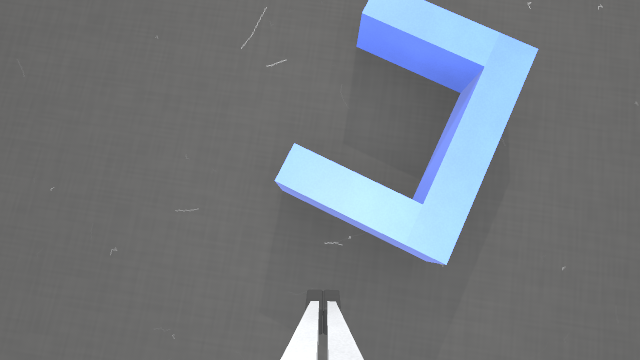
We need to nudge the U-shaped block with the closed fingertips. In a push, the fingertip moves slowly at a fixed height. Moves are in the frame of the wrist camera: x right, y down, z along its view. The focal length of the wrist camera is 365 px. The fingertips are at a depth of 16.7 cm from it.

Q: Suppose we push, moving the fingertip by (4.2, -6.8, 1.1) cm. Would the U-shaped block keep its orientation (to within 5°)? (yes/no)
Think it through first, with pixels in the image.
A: The push goes from (323, 301) to (408, 154).
In the image, it goes mostly up.
The center of mass is at (420, 131). Projected to the push's height, it's at (424, 128).
The push's line passes through the center of mass.
Pushing up, through the center of mass, slides it with almost no turn.
Answer: yes

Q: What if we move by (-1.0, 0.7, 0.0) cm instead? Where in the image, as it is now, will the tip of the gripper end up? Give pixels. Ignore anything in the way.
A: (301, 316)
